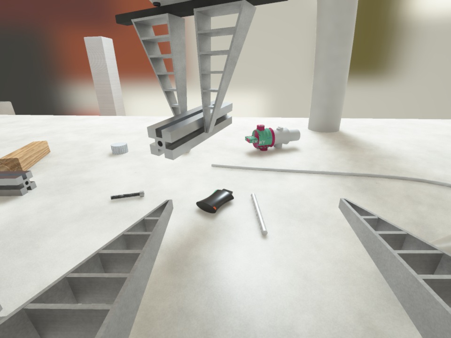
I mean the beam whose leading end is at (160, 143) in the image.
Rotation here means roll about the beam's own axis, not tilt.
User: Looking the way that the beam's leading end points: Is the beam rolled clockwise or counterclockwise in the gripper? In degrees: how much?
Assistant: 4.8 degrees counterclockwise

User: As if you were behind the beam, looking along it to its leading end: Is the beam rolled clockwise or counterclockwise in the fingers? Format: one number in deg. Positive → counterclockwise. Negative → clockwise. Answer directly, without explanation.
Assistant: 4.8
